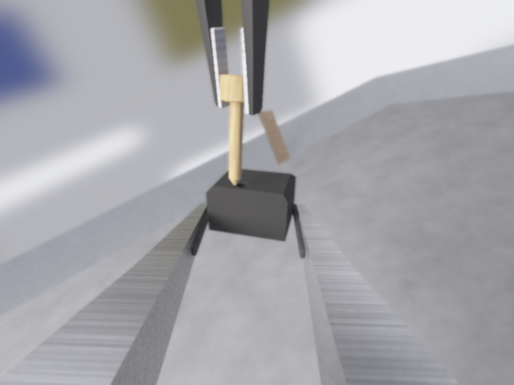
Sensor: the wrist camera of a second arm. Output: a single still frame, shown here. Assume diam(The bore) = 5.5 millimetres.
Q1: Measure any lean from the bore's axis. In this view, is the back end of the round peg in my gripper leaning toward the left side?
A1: No

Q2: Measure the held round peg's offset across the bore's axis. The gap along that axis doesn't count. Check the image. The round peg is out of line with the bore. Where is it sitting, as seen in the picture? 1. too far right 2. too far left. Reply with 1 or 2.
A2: 2

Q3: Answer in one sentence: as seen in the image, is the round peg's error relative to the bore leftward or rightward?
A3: Its error is leftward.

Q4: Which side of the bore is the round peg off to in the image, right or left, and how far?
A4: Left, 4 mm

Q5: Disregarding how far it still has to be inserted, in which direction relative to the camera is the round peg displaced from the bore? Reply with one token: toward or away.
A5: toward

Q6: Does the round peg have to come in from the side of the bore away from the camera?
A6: No
